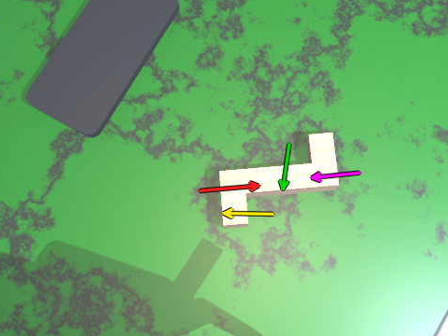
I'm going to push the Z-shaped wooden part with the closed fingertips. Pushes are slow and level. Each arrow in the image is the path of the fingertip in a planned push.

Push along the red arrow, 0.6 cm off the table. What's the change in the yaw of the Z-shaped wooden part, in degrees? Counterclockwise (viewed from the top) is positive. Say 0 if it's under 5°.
0
